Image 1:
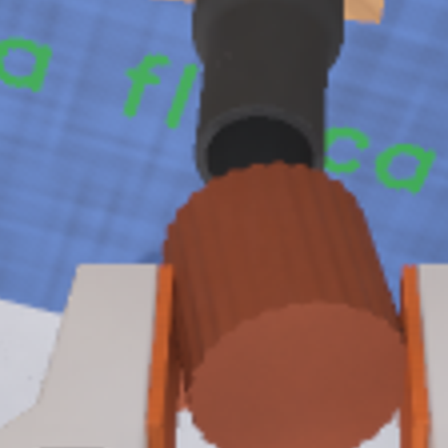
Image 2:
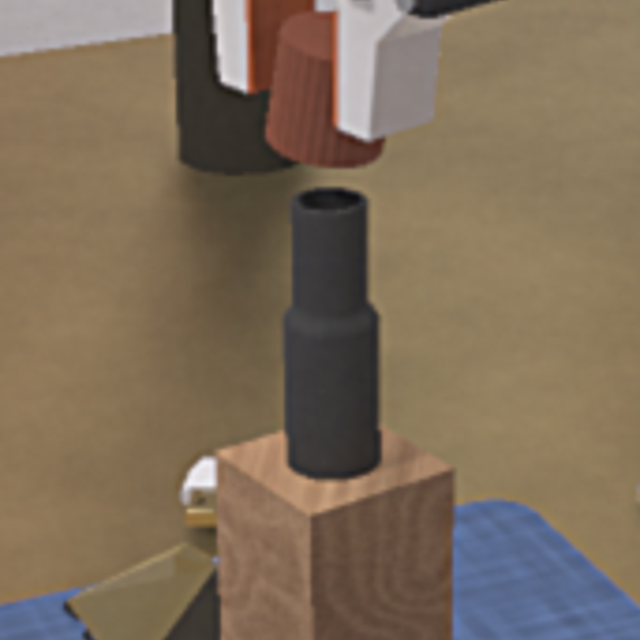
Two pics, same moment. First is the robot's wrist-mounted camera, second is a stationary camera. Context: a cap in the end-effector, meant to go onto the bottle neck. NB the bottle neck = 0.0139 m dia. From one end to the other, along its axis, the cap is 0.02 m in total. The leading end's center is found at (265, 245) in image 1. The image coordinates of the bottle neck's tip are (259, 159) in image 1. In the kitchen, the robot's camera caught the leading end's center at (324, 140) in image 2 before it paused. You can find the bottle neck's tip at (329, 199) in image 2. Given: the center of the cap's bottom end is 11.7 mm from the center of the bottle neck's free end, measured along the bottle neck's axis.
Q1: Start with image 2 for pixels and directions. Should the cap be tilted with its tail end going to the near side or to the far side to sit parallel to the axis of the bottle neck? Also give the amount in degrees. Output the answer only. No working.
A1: 8° to the far side

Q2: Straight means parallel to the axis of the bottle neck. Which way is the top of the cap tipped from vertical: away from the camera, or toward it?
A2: toward

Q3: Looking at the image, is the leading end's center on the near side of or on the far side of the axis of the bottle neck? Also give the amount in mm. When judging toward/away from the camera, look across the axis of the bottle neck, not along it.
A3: 2 mm to the near side

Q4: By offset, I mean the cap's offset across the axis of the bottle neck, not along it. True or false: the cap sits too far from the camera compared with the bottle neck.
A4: False

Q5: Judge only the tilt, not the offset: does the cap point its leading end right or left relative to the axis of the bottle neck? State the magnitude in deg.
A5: 9° left

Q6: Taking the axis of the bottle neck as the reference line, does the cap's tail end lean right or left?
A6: Right
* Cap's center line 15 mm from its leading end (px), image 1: (291, 348)
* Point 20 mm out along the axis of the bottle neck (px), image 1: (251, 290)
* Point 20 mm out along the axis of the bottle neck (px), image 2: (327, 92)
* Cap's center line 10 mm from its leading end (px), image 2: (332, 90)
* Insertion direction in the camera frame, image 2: [-0.01, 0.92, 0.40]
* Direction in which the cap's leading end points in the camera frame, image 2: [-0.17, 0.85, 0.50]
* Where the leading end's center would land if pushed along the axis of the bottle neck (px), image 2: (325, 203)
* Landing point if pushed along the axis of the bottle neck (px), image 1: (269, 171)

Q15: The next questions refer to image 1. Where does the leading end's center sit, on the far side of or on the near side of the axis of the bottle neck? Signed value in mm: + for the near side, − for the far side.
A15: -2

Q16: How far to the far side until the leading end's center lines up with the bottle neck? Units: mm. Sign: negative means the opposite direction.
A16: -2
